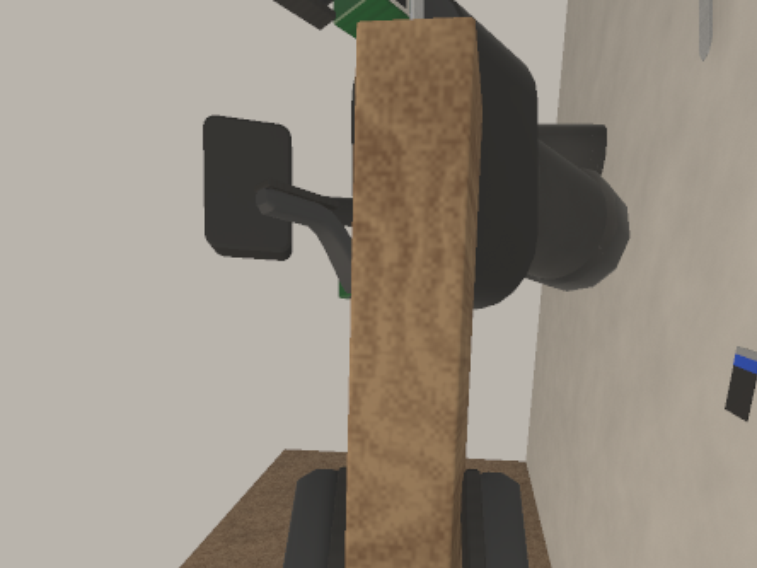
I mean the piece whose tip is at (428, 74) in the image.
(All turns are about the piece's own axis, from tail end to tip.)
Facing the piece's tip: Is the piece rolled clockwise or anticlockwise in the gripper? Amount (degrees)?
clockwise, 10°

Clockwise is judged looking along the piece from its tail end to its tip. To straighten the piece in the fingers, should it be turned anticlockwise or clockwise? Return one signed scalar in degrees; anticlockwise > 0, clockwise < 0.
-10

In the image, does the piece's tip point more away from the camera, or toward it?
away
